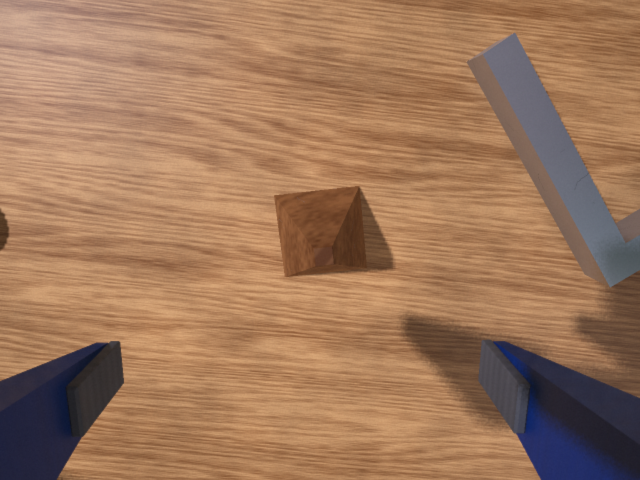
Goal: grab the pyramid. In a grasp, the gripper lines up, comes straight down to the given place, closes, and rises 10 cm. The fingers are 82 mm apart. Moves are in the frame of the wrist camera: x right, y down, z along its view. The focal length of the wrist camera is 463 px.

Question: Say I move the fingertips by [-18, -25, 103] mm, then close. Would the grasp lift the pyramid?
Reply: Yes.

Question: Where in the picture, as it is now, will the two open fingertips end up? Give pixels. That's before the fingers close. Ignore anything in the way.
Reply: [180, 246] and [361, 246]
